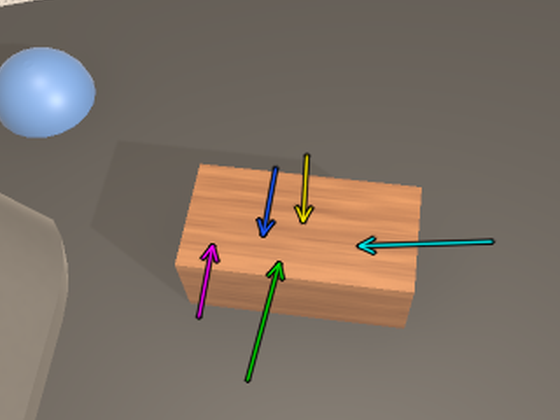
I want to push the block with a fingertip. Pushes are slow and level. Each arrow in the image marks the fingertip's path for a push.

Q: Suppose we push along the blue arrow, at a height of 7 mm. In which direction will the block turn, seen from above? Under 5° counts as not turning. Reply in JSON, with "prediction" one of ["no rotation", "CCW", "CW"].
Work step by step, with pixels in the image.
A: The push goes from (275, 168) to (263, 234).
In the image, it goes mostly down.
The center of mass is at (302, 246). Projected to the push's height, it's at (303, 258).
The push's line passes left of the center of mass.
Pushing down, left of the center of mass, turns it counterclockwise.
Answer: {"prediction": "CCW"}
